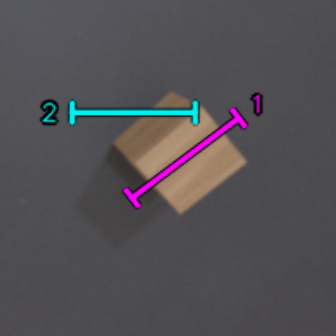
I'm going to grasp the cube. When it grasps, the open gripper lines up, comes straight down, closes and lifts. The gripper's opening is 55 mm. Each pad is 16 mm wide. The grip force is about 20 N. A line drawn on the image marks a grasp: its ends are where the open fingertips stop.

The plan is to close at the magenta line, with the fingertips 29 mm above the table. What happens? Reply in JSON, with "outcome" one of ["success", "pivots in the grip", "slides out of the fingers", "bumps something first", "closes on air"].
{"outcome": "success"}
